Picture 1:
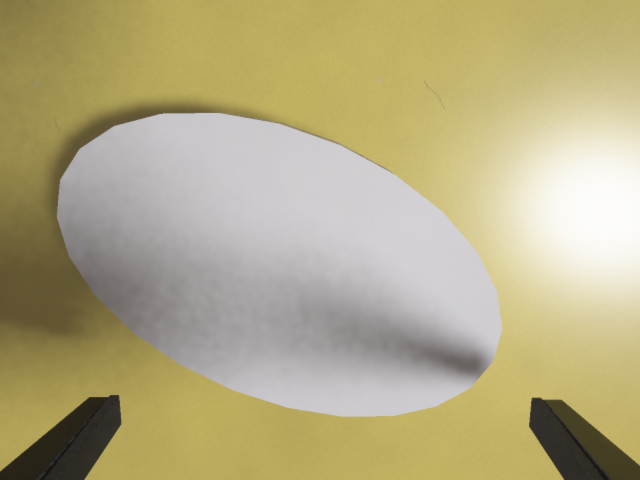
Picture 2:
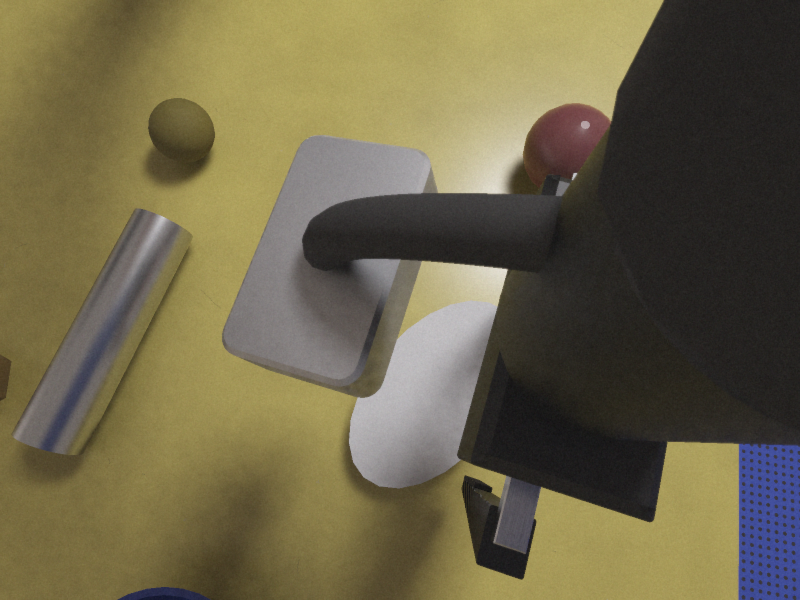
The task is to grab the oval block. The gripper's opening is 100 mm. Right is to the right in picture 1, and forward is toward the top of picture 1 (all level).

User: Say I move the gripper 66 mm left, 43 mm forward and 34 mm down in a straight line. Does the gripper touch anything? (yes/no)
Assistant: yes
